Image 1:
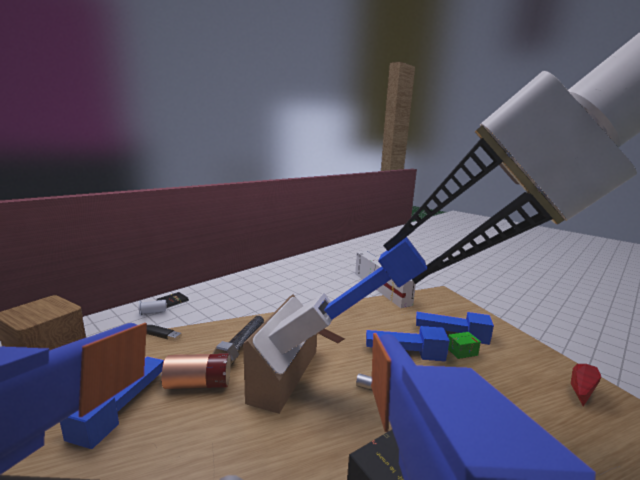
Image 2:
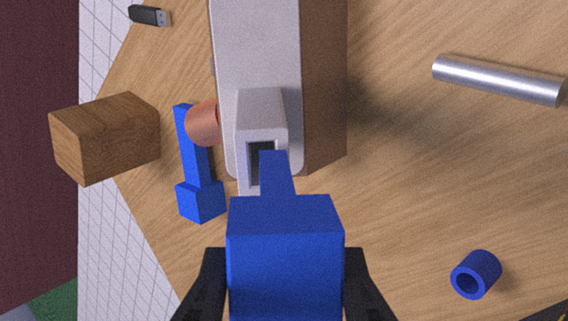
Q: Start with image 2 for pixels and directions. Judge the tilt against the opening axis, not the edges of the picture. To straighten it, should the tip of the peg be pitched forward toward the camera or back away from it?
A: The tip should be pitched forward toward the camera.
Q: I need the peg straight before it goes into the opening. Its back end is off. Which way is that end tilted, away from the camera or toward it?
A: Toward the camera.
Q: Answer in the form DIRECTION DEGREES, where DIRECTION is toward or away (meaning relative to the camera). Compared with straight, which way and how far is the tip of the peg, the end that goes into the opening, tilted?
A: away 9
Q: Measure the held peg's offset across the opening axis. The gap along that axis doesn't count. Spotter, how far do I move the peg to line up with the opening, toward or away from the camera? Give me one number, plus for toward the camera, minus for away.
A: +2.8 mm
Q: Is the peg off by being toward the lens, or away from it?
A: Away from the lens, 2.8 mm.
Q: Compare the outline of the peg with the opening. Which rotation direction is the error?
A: Clockwise
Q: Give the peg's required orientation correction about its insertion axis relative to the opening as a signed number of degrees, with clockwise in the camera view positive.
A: -3°
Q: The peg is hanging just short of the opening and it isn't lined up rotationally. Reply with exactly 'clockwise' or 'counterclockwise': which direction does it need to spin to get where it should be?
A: counterclockwise
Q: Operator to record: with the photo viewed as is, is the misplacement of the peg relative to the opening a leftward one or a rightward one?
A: Rightward
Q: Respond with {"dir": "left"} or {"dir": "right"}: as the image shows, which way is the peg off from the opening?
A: {"dir": "right"}
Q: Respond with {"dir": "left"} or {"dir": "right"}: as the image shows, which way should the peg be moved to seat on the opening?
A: {"dir": "left"}
